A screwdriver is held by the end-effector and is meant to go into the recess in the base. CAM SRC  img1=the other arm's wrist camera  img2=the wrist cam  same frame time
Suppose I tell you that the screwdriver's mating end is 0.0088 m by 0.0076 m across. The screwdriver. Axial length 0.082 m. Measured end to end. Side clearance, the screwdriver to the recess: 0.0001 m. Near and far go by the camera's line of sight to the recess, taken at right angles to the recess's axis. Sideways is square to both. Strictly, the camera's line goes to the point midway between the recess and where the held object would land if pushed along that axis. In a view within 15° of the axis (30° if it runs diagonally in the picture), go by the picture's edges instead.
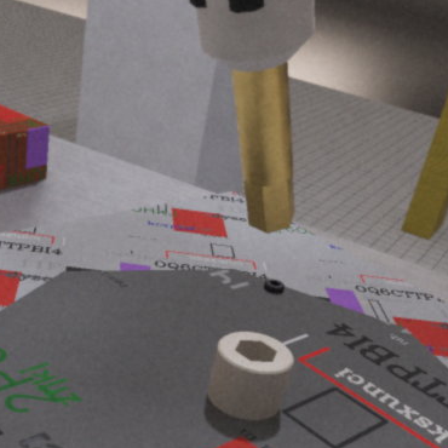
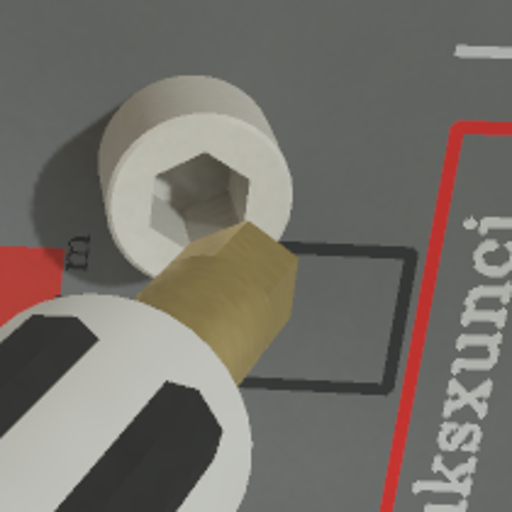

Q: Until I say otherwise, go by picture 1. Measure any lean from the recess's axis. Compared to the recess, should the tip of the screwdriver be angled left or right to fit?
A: Left.
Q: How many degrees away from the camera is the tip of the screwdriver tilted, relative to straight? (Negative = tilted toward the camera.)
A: 15°
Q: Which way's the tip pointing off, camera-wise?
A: Away from the camera.
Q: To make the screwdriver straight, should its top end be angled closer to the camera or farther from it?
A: It should be angled farther from the camera.
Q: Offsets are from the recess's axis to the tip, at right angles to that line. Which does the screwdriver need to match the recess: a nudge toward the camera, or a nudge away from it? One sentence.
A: It needs a nudge toward the camera.
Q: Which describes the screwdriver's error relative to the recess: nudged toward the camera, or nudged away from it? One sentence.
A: It's nudged away from the camera.
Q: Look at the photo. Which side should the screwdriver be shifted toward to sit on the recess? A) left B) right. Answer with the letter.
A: B
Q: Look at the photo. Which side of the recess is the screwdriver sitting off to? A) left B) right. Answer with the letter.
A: A
